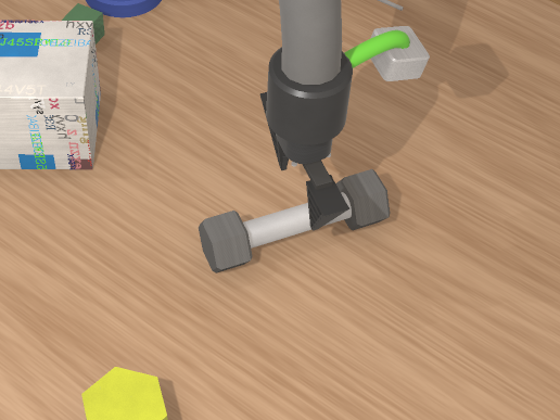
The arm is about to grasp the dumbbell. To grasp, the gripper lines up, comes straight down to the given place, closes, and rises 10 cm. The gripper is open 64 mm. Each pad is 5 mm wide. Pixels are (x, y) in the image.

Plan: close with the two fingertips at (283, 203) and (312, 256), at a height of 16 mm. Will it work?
Yes.
